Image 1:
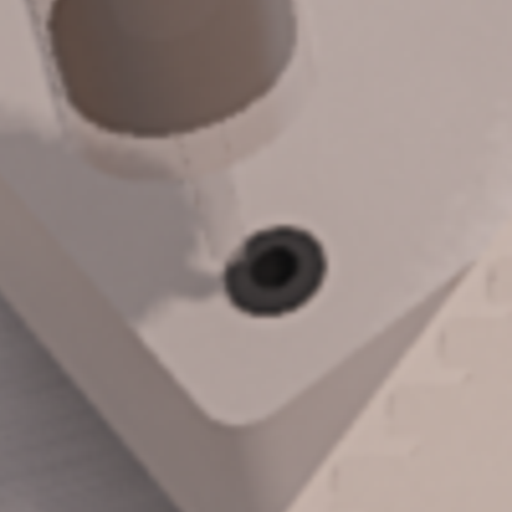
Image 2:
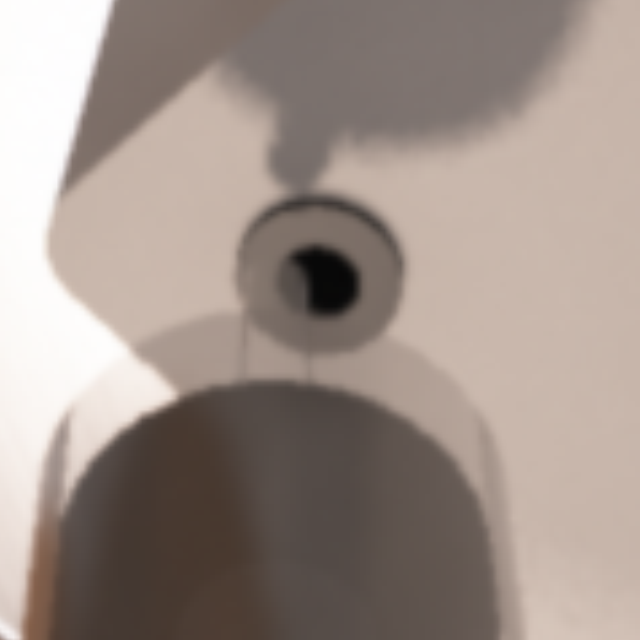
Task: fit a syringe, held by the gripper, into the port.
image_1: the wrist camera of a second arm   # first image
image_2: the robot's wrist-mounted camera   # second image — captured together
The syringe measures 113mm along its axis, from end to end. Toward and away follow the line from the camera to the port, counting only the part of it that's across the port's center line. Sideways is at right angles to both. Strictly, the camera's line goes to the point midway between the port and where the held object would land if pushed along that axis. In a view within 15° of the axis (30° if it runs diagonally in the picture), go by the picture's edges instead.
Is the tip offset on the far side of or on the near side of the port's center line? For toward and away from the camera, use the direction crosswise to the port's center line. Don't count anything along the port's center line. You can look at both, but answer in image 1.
near side
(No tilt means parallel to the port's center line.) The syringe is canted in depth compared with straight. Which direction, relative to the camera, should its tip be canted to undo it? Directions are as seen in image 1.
Away from the camera
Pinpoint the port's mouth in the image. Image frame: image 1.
[274, 267]
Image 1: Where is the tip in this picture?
[228, 250]
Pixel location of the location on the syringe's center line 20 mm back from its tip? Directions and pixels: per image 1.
[193, 106]
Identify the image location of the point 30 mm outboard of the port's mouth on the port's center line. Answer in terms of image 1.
[229, 73]
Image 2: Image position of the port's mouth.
[319, 282]
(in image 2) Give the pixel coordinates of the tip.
[274, 284]
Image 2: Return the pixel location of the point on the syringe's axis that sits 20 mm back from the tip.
[275, 482]
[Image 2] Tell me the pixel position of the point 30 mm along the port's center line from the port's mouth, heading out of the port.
[279, 593]
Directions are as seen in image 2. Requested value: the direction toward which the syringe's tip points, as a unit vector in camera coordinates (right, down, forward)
[-0.08, -0.67, 0.74]
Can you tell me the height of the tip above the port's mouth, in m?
0.0059 m
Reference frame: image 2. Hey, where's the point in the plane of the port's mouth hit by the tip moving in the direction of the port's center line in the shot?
[282, 231]
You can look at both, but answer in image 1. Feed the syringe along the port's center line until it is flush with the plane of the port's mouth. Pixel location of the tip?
[237, 286]
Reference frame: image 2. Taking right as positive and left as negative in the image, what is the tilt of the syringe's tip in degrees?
-5°
